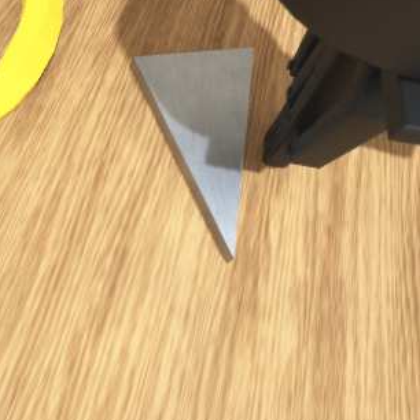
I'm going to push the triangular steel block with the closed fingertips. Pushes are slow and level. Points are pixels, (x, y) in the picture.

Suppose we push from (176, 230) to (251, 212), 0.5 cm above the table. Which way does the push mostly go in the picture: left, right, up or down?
right

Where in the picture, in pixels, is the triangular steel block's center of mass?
(202, 115)

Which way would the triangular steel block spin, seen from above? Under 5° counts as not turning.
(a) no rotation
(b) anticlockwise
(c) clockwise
b
